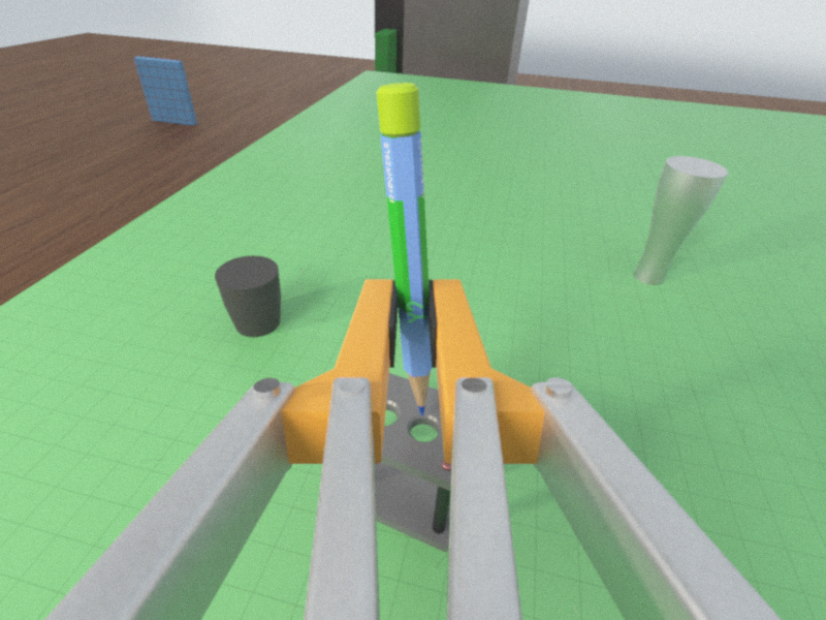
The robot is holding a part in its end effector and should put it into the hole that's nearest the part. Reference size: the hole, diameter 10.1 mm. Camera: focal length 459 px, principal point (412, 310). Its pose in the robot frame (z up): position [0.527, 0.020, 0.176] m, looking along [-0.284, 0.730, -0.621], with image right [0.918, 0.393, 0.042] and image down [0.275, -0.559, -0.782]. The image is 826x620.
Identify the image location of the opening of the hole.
(424, 427)
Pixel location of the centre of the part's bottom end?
(422, 414)
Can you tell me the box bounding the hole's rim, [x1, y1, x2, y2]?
[409, 416, 438, 440]
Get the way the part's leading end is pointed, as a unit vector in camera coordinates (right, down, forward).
[0.07, 0.84, 0.54]
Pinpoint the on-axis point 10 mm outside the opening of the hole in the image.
(426, 409)
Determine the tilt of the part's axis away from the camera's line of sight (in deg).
44 degrees
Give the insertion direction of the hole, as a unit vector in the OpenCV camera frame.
[-0.04, 0.78, 0.62]
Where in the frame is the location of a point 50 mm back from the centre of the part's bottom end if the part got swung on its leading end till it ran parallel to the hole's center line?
(431, 299)
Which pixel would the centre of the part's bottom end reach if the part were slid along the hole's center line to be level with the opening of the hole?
(421, 421)
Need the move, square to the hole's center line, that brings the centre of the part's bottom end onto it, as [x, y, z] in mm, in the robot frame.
[1.8, -2.0, 0.0]
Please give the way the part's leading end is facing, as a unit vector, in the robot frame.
[0.13, -0.04, -0.99]
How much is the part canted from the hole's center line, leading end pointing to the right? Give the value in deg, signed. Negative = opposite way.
7
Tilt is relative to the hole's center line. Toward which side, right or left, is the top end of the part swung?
left
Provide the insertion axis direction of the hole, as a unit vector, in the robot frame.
[0.00, 0.00, -1.00]
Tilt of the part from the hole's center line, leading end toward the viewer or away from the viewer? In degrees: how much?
Toward, 5 degrees
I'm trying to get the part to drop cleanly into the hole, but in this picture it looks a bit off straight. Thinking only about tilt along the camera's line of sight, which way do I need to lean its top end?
Toward the camera
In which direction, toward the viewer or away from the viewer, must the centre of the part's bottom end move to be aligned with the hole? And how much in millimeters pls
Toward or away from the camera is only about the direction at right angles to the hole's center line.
Toward, 2 mm
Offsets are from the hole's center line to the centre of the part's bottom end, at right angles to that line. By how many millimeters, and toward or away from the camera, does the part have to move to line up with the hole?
2 mm toward the camera.
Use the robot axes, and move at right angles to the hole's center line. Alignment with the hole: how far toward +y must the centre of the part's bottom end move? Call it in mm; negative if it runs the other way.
-2
